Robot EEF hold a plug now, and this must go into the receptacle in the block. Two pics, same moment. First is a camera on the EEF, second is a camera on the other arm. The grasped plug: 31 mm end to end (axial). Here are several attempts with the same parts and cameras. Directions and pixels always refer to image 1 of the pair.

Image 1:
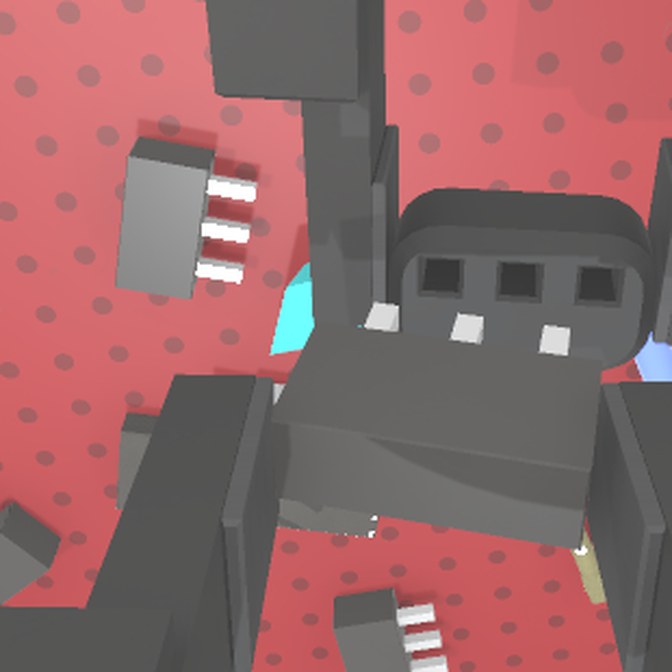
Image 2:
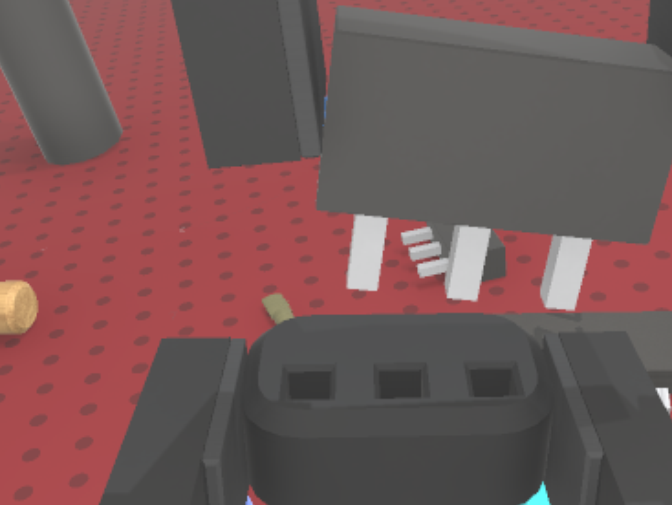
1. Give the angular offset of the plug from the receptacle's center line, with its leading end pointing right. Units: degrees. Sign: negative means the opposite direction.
+8
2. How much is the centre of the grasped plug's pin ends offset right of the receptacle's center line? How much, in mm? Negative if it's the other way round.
-6.9
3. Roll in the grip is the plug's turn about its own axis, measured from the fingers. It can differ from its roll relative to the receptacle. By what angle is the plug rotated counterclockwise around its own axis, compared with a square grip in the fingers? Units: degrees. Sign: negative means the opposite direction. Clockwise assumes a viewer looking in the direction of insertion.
+1
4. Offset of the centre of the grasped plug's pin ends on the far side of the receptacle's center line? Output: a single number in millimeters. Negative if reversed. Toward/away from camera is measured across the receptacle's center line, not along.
-0.8
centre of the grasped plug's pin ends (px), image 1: (470, 325)
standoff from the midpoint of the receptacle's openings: 14.0 mm

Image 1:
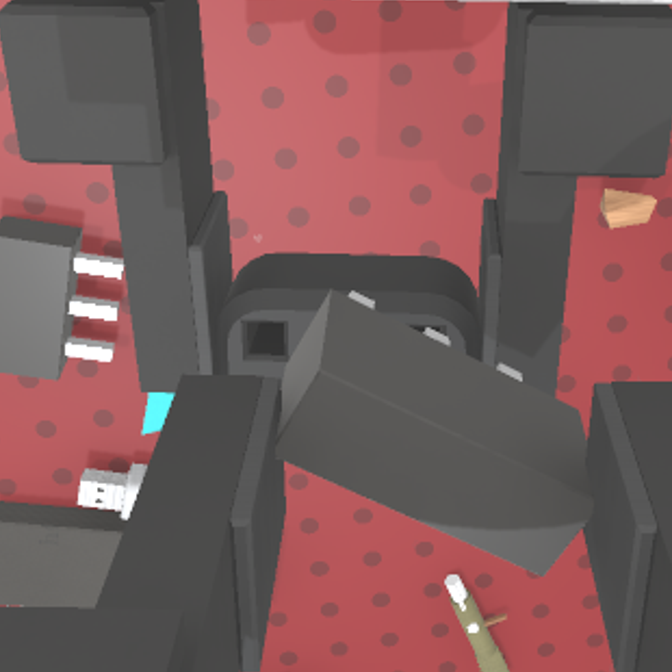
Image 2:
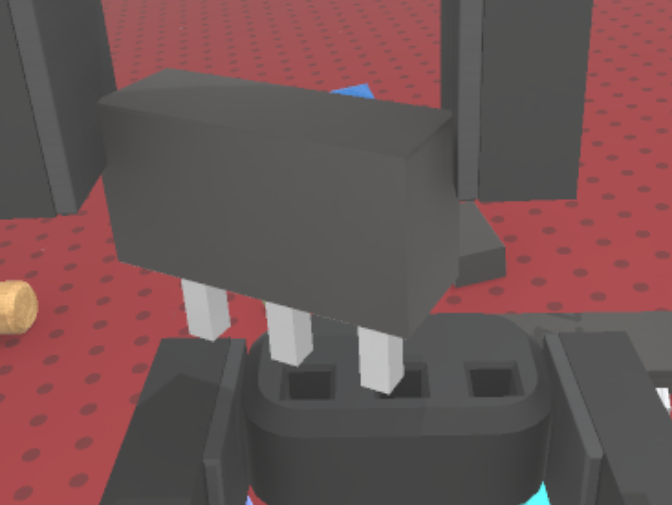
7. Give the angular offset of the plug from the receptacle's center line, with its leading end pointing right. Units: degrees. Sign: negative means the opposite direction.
-2
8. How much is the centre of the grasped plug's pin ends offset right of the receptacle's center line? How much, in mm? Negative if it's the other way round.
+12.8
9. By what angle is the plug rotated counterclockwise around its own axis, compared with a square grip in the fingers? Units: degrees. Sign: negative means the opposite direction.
-28
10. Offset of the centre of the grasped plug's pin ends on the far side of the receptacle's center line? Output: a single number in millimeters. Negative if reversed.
-6.4
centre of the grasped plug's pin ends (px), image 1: (431, 342)
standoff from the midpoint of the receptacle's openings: 8.6 mm

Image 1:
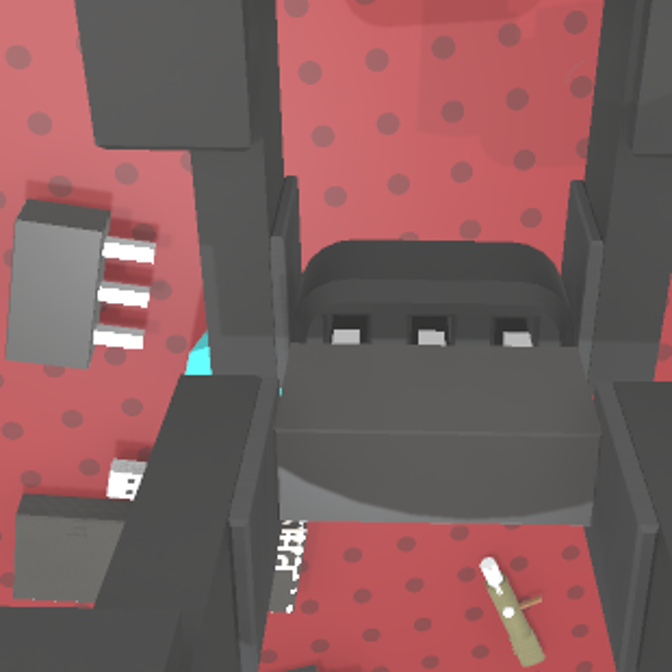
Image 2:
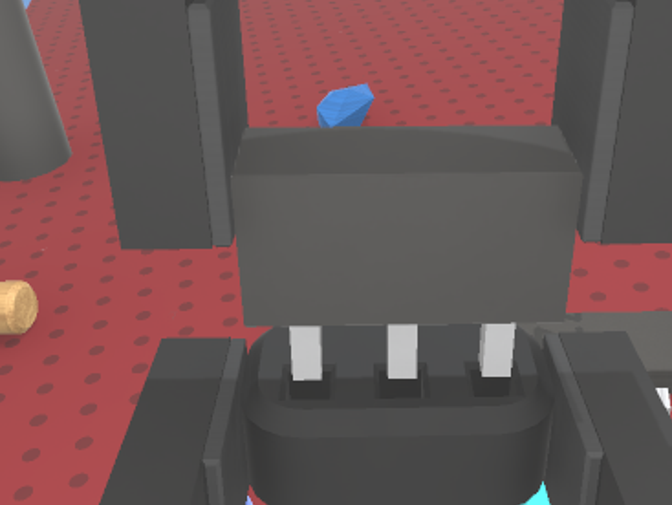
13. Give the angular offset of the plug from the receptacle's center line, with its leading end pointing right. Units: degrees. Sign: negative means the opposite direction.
0
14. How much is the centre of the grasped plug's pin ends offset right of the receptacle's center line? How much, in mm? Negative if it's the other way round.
0.0
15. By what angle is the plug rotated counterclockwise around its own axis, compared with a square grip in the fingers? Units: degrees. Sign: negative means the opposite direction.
0
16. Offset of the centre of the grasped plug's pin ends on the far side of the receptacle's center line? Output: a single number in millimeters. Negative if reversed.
0.0
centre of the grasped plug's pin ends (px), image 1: (431, 342)
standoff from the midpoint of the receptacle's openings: 1.7 mm
